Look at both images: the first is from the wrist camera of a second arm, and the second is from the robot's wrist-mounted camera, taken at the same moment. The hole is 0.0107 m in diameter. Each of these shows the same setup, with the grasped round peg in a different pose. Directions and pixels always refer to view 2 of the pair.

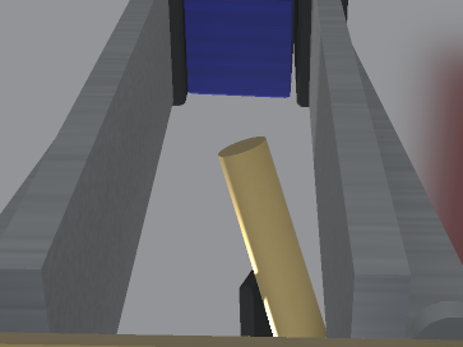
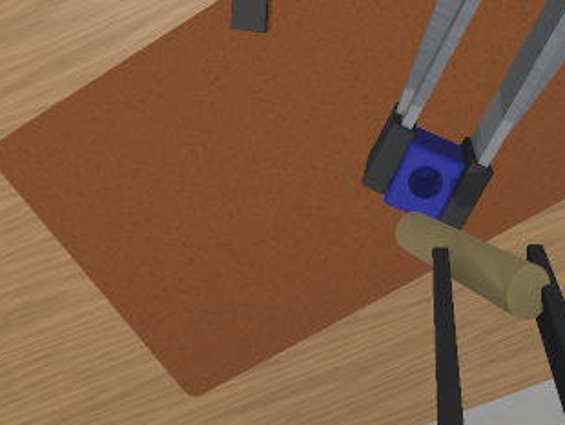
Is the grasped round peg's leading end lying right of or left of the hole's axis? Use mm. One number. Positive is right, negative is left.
-3
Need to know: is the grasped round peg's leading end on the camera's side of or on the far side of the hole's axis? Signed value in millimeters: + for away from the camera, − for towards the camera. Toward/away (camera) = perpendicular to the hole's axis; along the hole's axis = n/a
+5
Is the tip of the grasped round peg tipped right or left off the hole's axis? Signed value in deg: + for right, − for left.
-27
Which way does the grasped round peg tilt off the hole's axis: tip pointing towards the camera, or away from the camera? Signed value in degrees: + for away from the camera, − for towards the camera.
+13
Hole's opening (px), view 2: (425, 182)

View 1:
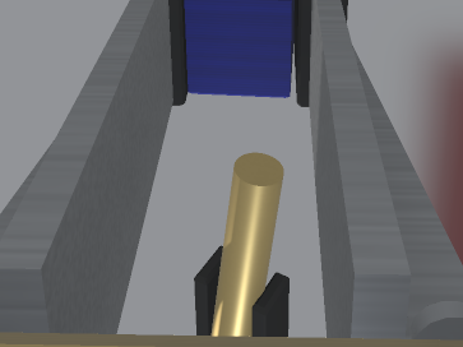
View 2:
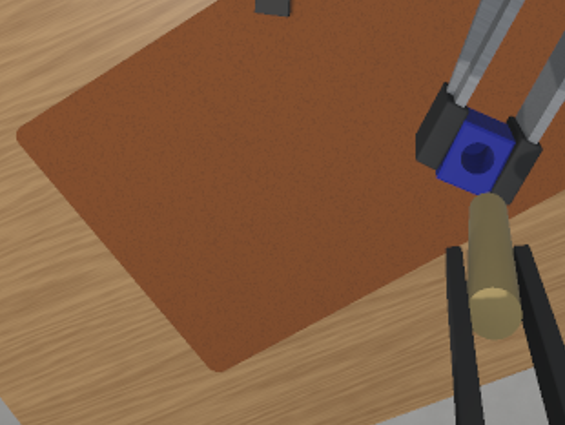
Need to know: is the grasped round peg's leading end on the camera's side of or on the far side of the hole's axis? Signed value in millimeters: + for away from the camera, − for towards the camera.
+5
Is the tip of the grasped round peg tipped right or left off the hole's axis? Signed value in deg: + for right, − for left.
+4
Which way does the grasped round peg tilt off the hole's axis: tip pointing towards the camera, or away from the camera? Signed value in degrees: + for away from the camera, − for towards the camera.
+6
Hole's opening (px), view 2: (477, 158)

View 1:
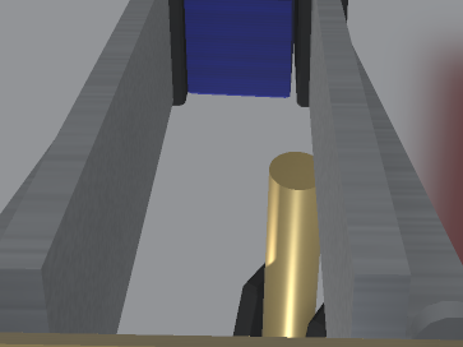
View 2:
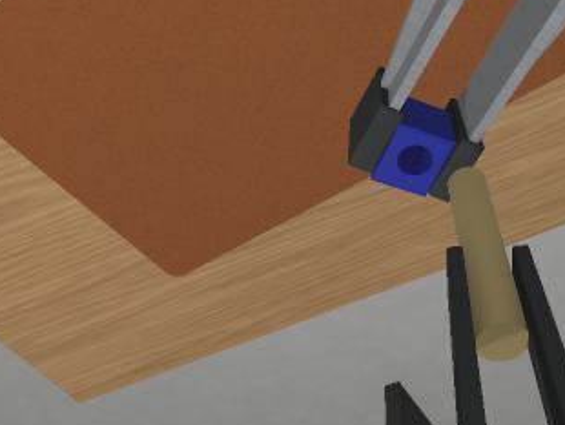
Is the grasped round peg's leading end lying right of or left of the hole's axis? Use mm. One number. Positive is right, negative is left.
+13
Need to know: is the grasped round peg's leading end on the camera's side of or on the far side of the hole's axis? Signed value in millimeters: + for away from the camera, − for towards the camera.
-1
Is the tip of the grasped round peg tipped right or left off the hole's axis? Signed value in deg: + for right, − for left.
+1
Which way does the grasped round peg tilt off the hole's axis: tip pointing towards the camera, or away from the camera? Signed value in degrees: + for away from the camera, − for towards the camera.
+2
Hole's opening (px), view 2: (415, 160)

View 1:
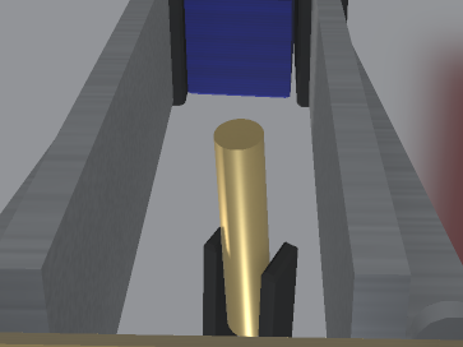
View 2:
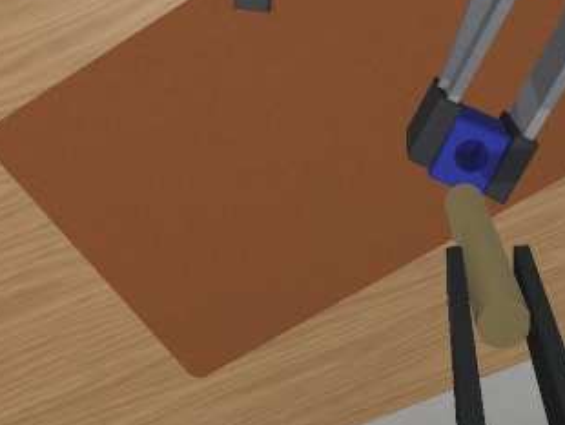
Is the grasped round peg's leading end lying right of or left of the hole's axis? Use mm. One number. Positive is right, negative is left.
-6
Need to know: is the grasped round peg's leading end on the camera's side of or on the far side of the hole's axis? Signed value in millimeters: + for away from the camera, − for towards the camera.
+4
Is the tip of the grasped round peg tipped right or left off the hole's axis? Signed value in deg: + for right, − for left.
-2
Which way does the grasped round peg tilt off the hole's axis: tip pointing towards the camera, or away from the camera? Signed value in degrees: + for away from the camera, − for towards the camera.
-1
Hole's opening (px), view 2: (471, 156)

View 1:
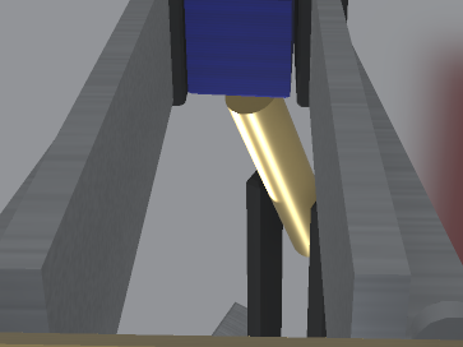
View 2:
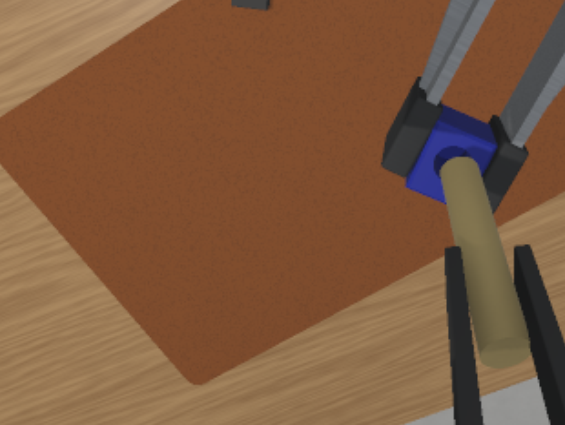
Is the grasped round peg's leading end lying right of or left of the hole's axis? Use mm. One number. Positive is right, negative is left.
+1
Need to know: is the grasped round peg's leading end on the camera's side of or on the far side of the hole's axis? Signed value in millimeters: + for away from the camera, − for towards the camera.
0
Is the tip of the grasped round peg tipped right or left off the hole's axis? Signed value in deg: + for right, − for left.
-4
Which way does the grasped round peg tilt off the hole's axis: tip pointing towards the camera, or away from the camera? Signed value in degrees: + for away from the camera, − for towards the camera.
-21
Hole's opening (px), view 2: (453, 164)
